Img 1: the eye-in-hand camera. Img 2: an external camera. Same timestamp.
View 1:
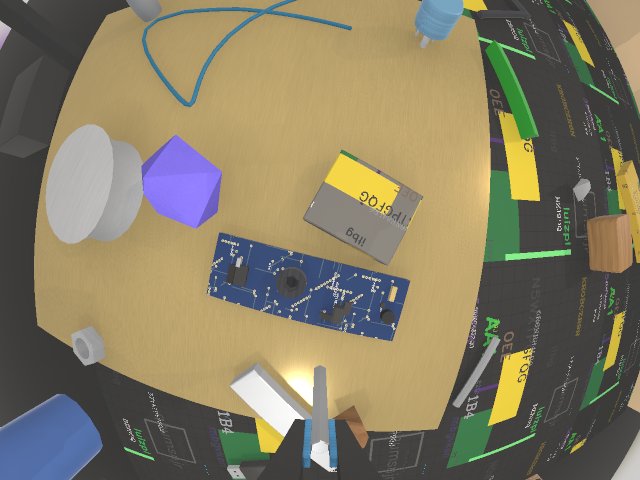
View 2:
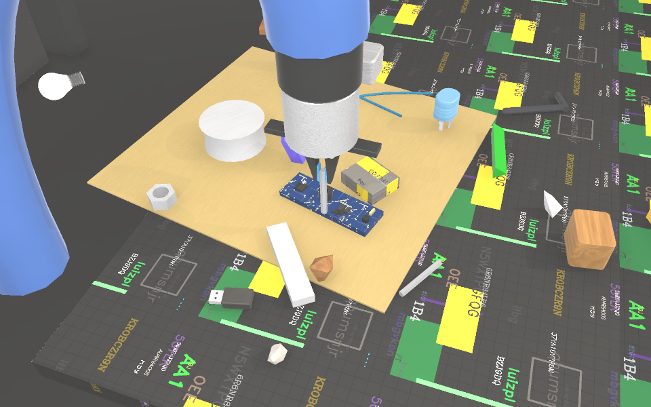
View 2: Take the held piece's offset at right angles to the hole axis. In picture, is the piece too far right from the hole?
No

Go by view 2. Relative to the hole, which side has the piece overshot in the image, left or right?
Left

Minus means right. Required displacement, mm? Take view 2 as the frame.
-2.0 mm

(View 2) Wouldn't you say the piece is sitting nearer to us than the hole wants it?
Yes

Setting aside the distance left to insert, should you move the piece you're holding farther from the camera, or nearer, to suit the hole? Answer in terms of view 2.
Farther

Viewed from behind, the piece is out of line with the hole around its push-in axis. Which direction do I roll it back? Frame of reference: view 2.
Clockwise

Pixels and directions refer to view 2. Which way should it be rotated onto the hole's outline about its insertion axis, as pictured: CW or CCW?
CW
